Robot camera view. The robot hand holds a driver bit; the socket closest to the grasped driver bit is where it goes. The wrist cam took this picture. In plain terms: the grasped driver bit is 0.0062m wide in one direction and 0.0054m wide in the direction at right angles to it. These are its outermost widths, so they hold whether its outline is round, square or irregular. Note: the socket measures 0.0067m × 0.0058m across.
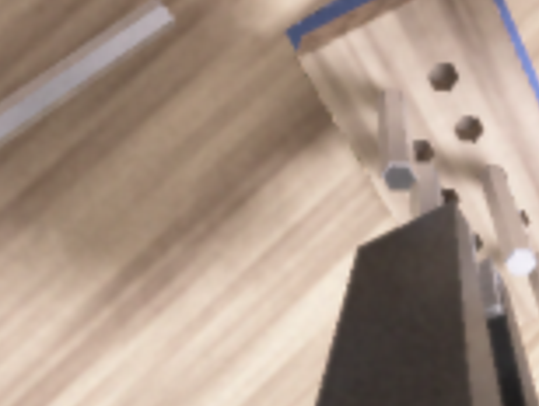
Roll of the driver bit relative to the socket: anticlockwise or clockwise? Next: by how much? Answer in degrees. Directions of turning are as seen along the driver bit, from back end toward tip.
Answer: Can't tell exactly from this view: probably between 20 degrees clockwise and 11 degrees anticlockwise. I'd look again from closer, or from another side.
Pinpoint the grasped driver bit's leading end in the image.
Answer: (423,173)
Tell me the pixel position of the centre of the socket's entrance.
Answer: (419,153)
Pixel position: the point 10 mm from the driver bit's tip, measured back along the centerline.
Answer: (425,196)
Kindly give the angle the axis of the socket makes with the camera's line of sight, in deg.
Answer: 23 degrees
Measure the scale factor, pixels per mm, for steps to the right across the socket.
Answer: 4.7
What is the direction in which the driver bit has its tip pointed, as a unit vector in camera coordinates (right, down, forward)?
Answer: [-0.10, -0.53, 0.84]
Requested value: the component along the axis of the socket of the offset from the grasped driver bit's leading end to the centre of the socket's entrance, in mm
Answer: 10.2 mm
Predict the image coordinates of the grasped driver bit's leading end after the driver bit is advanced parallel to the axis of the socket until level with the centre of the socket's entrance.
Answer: (420,153)
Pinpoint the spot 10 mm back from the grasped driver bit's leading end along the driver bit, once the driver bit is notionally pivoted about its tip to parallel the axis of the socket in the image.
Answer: (426,195)
